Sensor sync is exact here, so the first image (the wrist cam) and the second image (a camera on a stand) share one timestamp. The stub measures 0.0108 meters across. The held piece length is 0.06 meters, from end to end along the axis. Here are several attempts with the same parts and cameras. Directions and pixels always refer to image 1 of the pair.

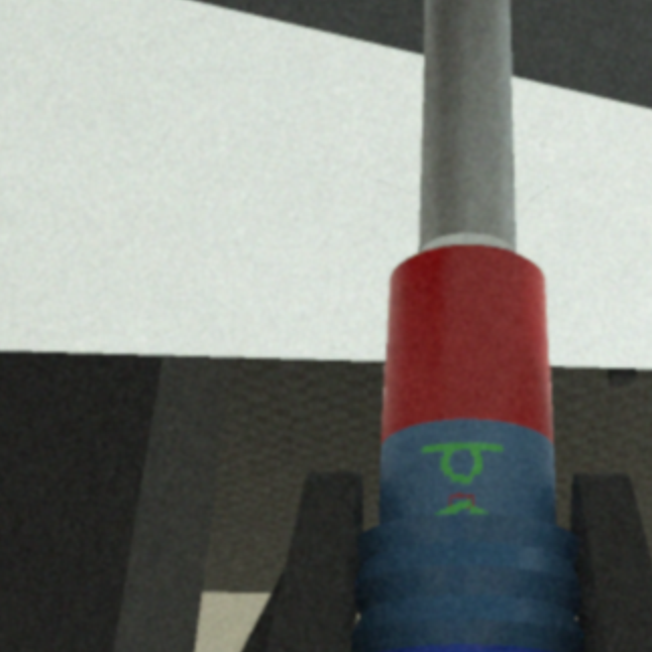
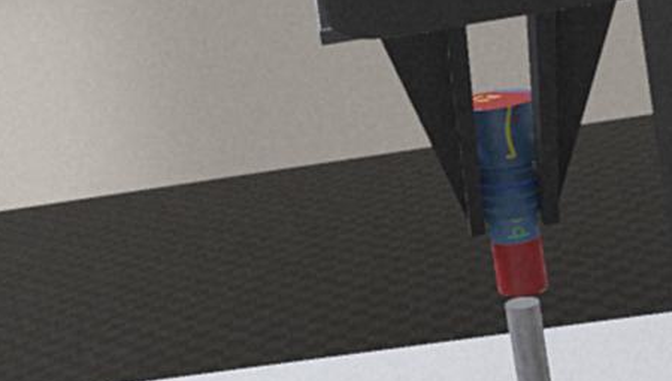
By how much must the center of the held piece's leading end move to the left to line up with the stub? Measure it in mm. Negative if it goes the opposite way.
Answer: 0.0
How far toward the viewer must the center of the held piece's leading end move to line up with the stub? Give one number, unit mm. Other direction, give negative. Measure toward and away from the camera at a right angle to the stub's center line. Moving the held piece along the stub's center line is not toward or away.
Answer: -10.2
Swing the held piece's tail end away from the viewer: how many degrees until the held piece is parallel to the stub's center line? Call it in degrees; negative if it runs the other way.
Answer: 0.0

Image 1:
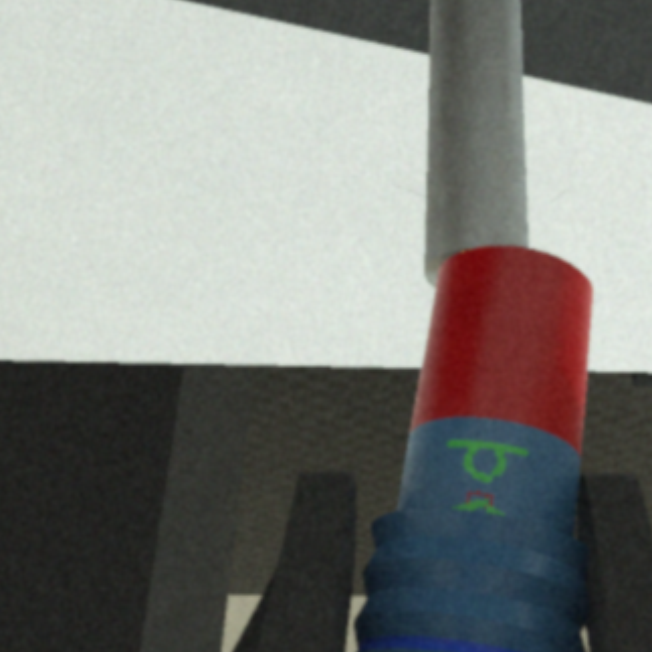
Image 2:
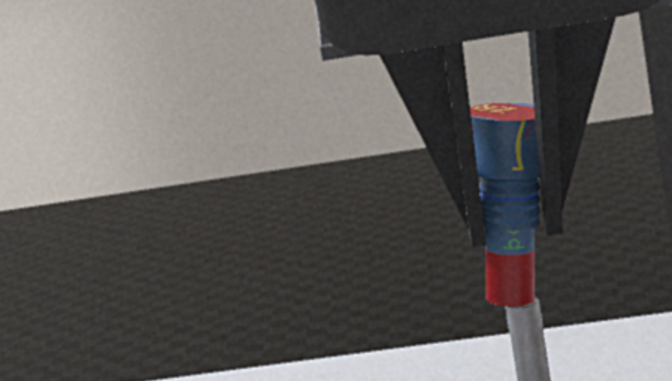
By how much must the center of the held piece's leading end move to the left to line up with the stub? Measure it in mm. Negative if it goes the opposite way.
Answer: 3.8
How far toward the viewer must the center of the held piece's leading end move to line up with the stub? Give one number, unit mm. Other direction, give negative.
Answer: -3.8
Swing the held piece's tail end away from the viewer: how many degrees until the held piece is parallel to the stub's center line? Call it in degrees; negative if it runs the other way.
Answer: 0.6

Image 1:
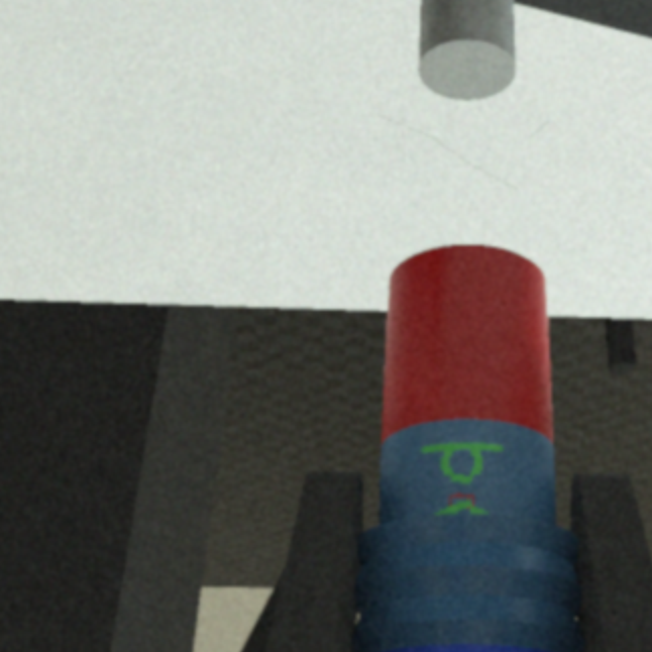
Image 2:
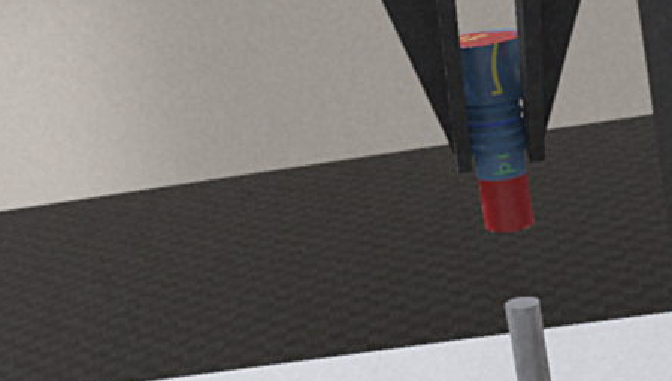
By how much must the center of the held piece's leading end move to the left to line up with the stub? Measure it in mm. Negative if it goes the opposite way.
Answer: 0.0
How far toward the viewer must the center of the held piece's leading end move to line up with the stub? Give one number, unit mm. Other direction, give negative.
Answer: 0.0
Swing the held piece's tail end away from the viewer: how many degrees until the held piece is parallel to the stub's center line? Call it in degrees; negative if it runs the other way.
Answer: 0.0
